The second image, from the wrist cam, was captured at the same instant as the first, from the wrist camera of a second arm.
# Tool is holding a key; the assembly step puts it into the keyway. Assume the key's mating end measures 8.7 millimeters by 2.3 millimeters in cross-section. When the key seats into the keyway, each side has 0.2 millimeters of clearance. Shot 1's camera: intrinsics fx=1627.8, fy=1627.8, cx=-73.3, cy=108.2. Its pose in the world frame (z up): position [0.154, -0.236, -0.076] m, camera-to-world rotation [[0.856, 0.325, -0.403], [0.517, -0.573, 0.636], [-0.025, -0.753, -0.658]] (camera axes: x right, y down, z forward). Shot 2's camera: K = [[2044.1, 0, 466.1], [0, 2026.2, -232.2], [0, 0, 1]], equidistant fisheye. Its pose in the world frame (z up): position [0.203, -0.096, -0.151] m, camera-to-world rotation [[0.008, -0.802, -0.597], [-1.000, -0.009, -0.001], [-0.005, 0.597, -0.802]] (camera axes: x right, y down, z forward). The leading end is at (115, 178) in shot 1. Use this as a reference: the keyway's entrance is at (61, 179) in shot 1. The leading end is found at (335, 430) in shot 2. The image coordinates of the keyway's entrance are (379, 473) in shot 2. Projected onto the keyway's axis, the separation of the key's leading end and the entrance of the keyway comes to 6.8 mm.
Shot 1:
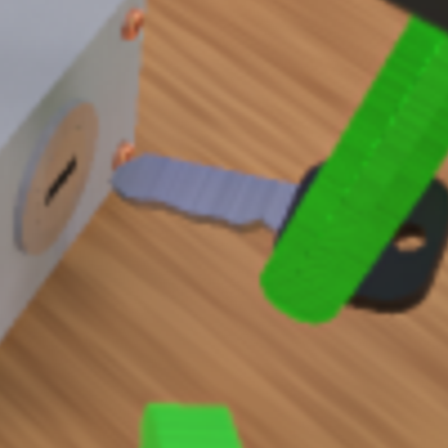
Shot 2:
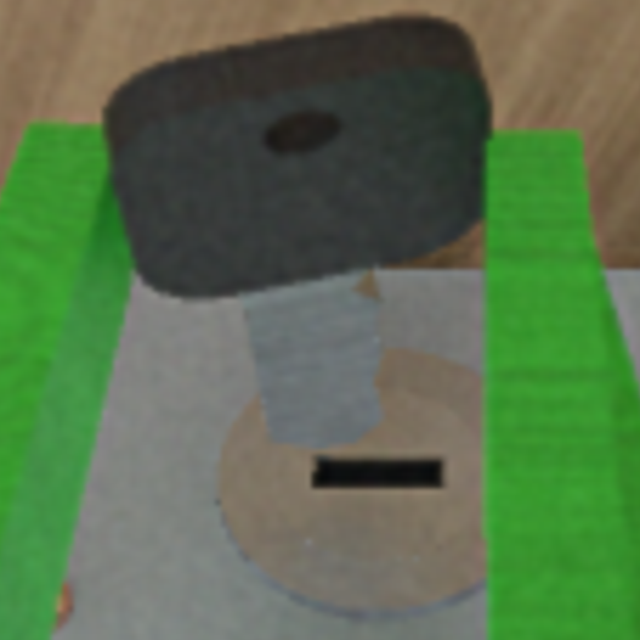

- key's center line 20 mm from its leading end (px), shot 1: (254, 209)
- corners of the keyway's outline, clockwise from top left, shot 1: (76, 152), (76, 166), (45, 206), (45, 192)
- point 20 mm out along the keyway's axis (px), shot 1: (196, 231)
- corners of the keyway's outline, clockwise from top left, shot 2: (313, 456), (445, 458), (445, 490), (311, 487)
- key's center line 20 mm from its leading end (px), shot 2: (317, 293)
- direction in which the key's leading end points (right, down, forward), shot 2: [-0.01, 0.67, 0.74]
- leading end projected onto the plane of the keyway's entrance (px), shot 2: (339, 485)
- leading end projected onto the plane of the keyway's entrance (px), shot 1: (70, 161)
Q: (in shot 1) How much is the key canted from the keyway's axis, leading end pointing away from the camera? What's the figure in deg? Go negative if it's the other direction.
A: 7.9
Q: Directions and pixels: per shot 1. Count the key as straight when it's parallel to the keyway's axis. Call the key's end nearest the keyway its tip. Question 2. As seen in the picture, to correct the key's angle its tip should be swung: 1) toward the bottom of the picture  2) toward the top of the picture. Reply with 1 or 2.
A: 2
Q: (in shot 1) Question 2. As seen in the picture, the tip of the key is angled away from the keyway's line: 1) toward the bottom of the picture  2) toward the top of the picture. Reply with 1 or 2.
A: 1
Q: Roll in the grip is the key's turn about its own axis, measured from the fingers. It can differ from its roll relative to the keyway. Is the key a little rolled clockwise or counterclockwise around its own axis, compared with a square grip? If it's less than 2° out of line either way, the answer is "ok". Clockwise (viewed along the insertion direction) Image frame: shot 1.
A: counterclockwise
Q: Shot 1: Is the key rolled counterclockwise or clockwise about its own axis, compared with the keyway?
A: counterclockwise
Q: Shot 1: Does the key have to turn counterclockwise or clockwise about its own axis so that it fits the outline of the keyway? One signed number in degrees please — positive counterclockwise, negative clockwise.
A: -14.7
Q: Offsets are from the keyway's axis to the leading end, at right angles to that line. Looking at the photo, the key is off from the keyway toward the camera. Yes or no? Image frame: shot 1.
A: No
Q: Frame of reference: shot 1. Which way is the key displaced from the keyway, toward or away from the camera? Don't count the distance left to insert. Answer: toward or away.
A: away
